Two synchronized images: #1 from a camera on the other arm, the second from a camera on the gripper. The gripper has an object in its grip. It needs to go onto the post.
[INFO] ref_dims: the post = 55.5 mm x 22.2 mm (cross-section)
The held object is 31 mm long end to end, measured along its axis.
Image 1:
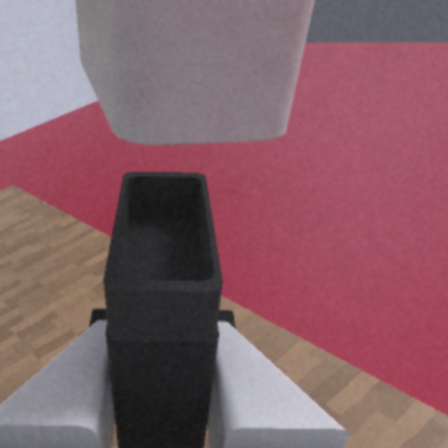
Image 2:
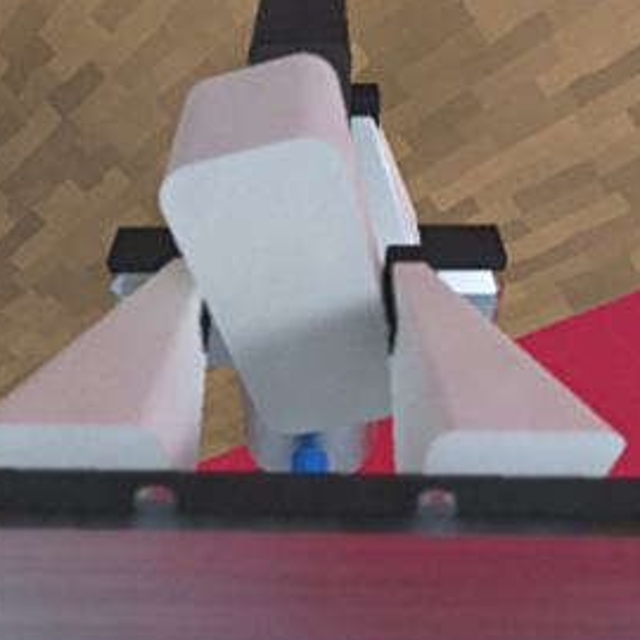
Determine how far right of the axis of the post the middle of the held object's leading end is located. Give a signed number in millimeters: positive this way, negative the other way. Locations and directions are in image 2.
-0.6

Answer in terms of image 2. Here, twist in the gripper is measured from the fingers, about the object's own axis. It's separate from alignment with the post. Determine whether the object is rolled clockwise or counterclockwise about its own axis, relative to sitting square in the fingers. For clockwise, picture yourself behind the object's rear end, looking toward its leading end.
counterclockwise

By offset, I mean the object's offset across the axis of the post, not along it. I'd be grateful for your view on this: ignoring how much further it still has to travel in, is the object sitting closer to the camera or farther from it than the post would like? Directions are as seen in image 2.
closer

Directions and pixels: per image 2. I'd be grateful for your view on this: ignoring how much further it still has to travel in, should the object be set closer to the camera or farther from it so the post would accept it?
farther

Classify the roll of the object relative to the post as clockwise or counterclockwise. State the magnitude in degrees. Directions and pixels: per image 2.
counterclockwise, 14°

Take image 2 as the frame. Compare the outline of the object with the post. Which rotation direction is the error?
Counterclockwise

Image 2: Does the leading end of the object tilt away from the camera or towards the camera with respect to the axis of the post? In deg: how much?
0°

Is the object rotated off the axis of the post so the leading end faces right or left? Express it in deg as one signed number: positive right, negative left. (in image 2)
-1

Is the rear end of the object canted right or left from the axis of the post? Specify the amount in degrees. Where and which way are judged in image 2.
right, 1°

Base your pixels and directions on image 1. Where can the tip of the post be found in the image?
(163, 219)

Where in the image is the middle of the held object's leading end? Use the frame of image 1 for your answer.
(164, 90)

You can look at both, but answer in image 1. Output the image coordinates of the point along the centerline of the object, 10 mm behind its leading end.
(166, 26)

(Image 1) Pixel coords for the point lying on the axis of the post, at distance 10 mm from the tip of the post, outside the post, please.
(164, 174)

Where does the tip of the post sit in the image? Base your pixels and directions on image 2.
(301, 183)

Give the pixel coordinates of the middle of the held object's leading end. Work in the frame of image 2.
(297, 212)

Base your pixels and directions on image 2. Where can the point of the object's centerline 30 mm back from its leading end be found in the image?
(297, 308)

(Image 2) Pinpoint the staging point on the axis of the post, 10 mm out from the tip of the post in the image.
(300, 205)

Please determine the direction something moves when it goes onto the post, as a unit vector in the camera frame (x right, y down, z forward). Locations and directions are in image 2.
[0.01, -0.67, 0.74]

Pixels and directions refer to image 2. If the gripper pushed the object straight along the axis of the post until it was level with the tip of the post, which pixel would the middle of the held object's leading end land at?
(299, 156)

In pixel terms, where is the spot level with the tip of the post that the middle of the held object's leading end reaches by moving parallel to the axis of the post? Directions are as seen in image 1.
(163, 205)

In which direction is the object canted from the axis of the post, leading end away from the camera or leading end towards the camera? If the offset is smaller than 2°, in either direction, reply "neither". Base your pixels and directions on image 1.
neither
